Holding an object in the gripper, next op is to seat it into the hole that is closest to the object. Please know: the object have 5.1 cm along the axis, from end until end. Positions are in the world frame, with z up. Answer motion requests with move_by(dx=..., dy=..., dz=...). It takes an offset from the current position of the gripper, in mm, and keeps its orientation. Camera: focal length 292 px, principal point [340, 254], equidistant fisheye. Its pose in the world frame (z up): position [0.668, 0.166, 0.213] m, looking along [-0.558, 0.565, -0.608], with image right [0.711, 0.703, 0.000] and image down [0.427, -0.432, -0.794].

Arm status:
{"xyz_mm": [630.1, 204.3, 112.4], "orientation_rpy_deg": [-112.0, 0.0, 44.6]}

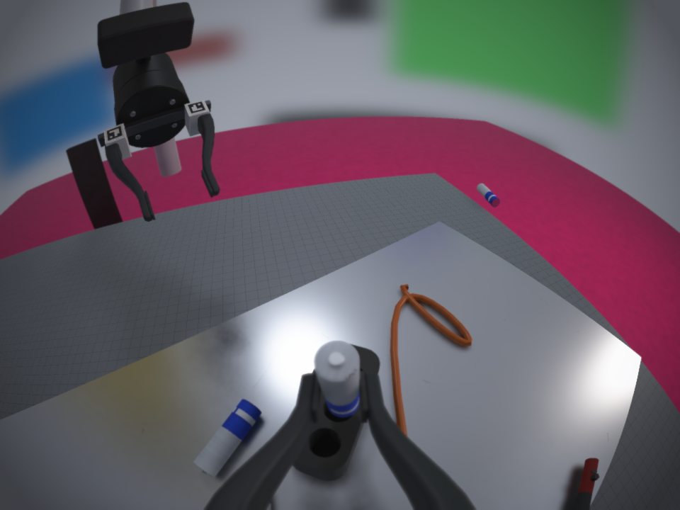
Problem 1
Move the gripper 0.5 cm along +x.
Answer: move_by(dx=5.0, dy=0.0, dz=0.0)
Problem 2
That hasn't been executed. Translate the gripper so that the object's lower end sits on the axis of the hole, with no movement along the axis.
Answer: move_by(dx=-2.6, dy=-0.3, dz=0.0)
